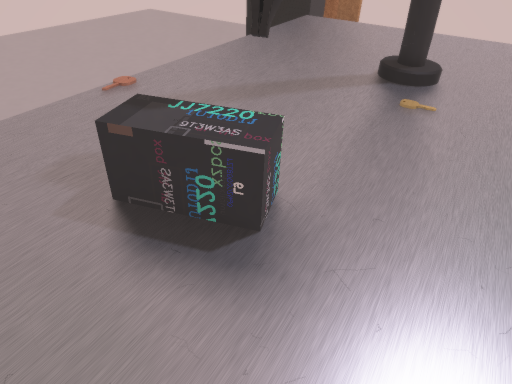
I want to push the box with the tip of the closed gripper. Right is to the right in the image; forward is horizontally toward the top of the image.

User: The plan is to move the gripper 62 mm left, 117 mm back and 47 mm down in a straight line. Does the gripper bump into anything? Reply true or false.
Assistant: true
